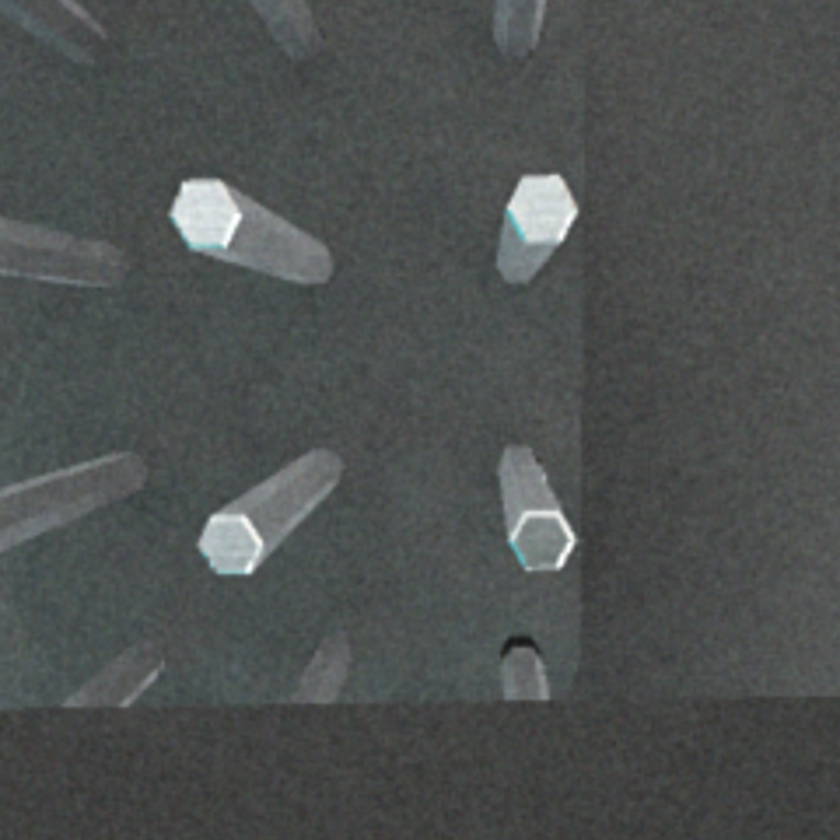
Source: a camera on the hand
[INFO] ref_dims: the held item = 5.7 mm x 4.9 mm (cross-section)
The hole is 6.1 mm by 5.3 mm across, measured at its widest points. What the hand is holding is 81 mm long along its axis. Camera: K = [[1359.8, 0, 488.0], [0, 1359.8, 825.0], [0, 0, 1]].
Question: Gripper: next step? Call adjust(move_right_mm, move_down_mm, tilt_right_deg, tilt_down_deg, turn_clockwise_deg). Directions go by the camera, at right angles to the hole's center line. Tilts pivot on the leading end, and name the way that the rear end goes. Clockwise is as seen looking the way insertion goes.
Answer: adjust(-0.1, 0.1, 0, 0, 0)
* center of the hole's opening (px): (520,652)
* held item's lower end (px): (522,665)
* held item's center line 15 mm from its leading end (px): (525,691)
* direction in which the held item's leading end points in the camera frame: [0.00, -0.33, 0.94]
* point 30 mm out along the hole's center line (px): (526,705)

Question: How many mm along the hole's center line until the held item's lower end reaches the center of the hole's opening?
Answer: Can't tell exactly from nearly end-on: about 0 to 15 mm. A look from the side would settle it.
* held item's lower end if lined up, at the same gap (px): (521,665)
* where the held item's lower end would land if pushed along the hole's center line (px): (520,652)
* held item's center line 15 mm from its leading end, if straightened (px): (525,691)
